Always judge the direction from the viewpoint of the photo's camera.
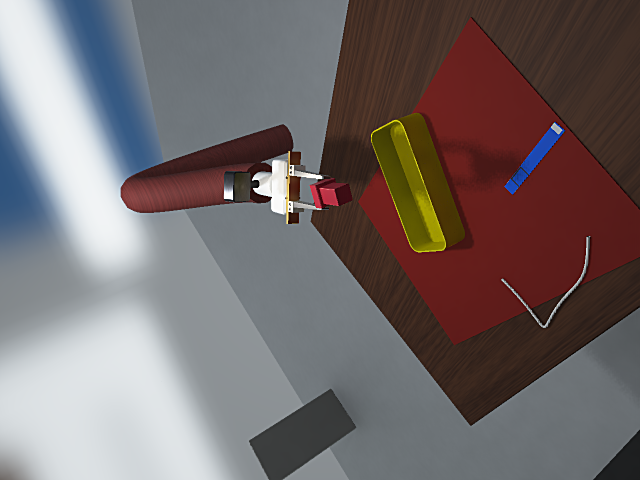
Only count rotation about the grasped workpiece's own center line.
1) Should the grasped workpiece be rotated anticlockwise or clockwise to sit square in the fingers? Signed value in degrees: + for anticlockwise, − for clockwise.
-19
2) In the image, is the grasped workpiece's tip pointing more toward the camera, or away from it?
toward
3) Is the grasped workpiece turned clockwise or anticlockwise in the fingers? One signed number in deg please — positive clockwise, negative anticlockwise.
-19
